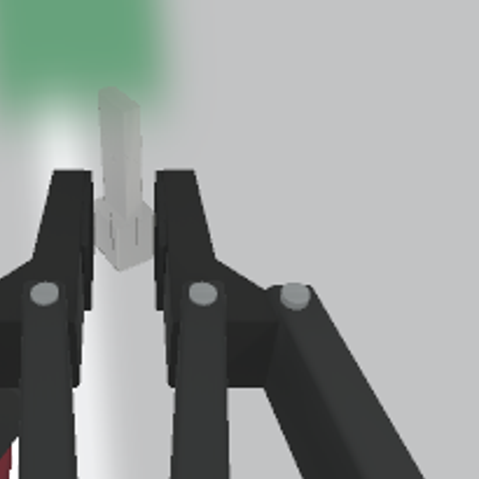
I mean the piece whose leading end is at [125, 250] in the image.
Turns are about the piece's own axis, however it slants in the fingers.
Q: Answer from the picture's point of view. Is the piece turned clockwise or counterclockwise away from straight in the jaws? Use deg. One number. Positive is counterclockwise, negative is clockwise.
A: +30
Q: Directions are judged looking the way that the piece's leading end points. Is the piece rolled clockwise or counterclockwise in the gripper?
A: counterclockwise
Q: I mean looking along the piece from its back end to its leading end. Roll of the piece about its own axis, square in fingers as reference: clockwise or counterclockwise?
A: counterclockwise
